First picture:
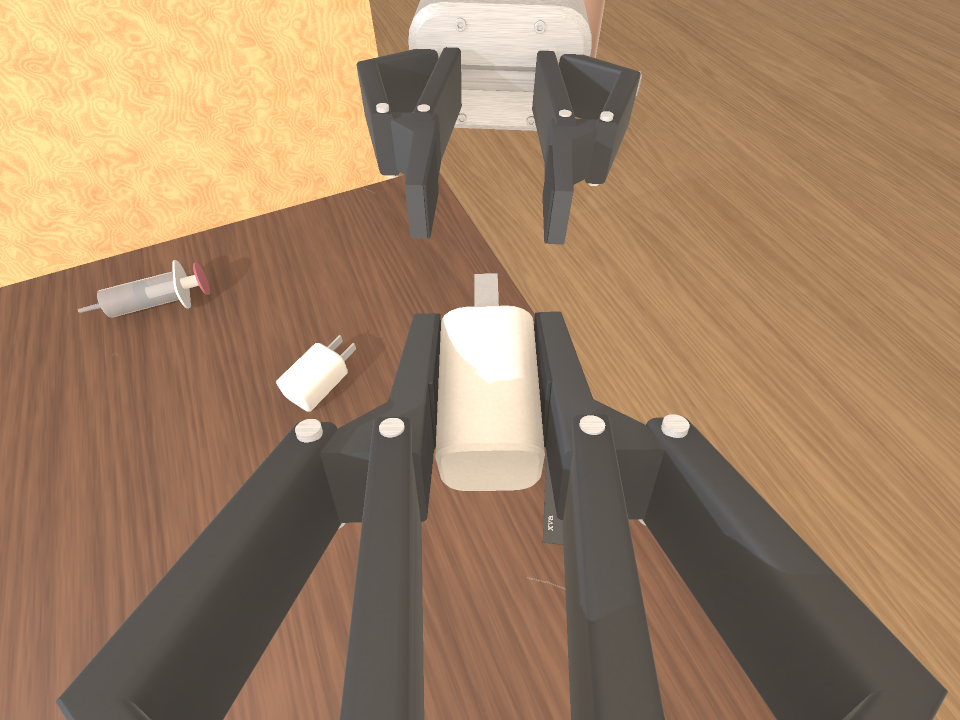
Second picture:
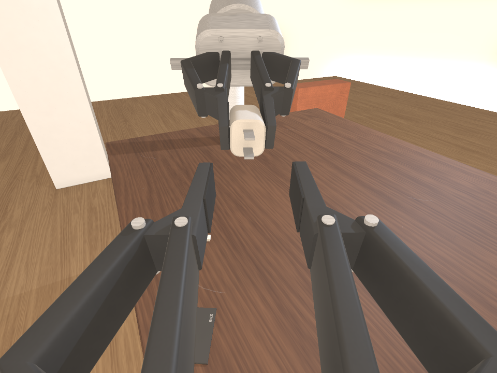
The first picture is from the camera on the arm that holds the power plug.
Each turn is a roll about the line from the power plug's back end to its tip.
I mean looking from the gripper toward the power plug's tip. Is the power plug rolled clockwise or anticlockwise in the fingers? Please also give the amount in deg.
anticlockwise, 1 deg
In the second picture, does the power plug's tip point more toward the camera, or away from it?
toward
